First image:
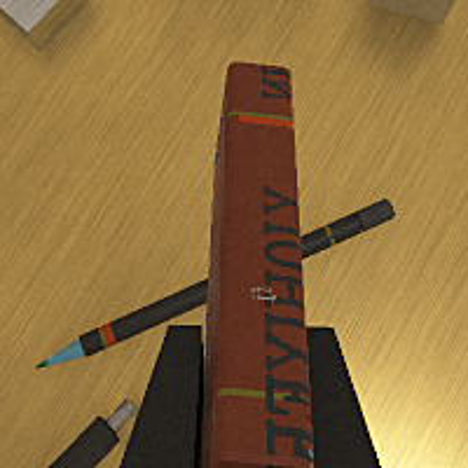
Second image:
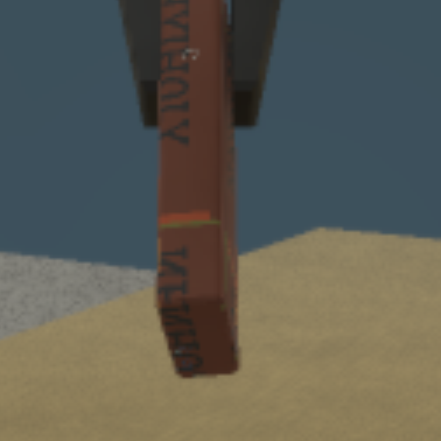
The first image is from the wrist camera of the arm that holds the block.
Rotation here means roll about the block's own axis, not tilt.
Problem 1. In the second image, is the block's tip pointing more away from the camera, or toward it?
toward
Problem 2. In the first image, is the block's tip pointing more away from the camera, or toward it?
away
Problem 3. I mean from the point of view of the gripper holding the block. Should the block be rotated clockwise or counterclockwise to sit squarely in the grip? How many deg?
counterclockwise, 7°
